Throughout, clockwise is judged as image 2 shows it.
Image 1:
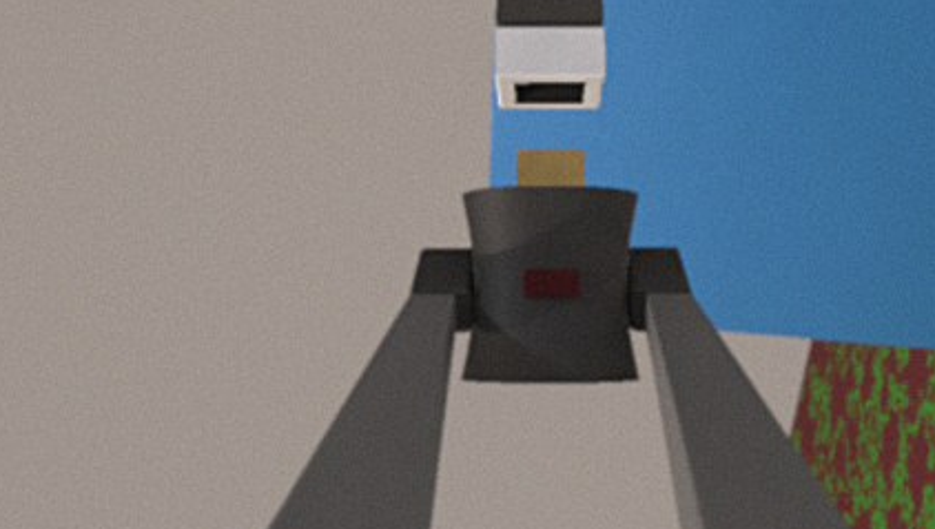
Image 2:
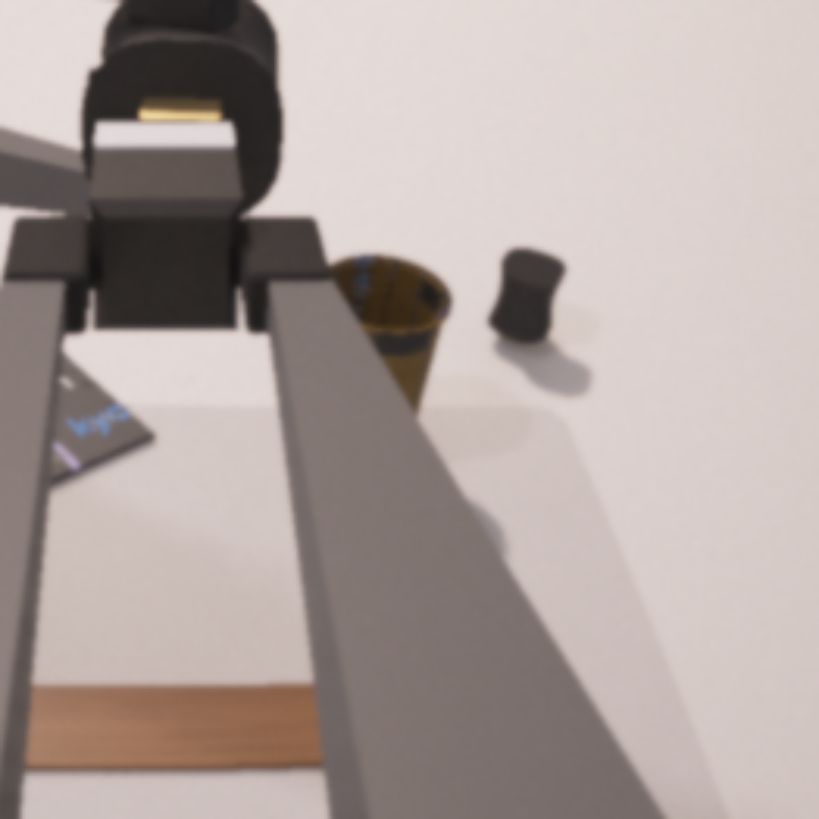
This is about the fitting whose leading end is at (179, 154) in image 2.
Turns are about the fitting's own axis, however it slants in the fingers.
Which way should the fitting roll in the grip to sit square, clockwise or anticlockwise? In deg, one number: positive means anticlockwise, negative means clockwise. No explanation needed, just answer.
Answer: 0
